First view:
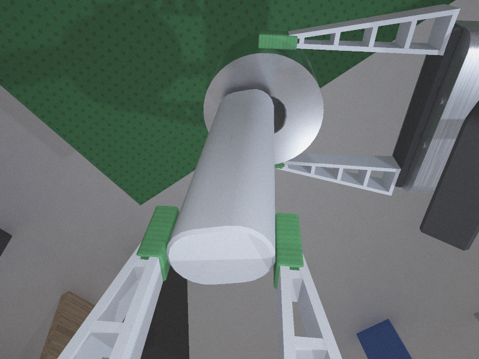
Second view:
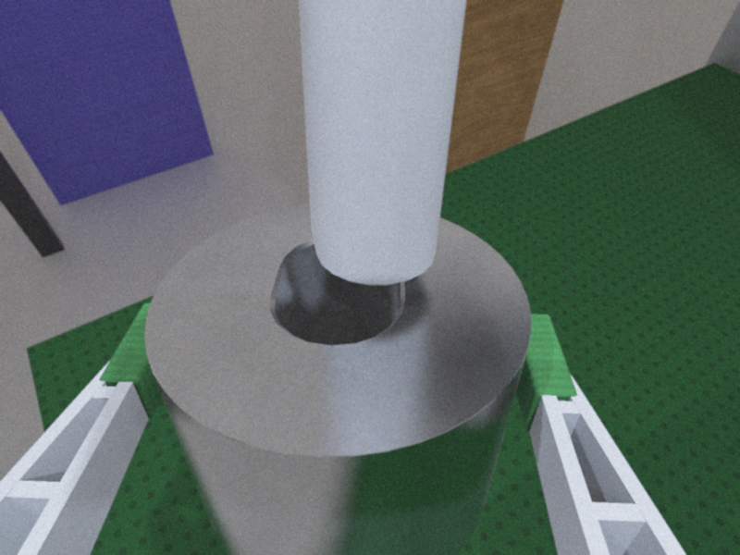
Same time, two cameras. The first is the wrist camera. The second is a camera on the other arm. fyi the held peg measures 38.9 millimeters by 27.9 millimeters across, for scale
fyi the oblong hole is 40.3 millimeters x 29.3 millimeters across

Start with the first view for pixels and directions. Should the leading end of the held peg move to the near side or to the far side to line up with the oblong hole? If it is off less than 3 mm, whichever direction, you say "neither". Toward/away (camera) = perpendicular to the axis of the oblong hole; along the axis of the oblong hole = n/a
Far side
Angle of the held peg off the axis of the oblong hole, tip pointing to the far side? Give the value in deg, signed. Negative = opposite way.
1.1
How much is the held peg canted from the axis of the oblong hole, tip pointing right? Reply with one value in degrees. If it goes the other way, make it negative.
0.8
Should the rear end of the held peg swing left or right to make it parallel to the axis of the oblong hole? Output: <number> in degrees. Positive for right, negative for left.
0.8
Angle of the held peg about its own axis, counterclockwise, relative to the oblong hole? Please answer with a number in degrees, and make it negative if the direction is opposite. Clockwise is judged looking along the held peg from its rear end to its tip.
13.7
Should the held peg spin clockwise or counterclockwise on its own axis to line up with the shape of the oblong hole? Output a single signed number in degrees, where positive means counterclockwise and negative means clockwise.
-13.7
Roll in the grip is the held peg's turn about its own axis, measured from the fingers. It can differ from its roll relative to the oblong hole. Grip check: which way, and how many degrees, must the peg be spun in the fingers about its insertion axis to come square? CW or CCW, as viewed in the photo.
CW 13.7°
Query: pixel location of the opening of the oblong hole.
(257, 115)
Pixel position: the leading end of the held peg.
(246, 109)
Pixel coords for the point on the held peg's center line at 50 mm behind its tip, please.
(240, 142)
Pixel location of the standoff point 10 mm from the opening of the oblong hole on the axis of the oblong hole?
(257, 121)
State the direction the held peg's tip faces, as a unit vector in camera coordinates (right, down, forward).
[0.08, -0.56, 0.83]
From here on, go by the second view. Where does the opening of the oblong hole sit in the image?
(339, 282)
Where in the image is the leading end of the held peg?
(370, 240)
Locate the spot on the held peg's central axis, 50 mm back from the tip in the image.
(377, 12)
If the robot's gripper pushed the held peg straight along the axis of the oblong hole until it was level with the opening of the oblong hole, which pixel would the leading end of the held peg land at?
(370, 262)
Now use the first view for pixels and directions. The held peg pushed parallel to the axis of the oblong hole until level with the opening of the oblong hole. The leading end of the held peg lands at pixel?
(246, 105)
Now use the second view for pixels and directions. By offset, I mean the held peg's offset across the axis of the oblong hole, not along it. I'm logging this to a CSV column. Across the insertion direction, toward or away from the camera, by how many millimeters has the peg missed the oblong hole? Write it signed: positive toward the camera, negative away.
-8
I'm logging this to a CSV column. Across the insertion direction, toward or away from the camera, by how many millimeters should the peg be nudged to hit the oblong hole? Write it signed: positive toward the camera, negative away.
8
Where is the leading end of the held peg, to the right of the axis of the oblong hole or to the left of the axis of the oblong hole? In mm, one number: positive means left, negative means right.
-8
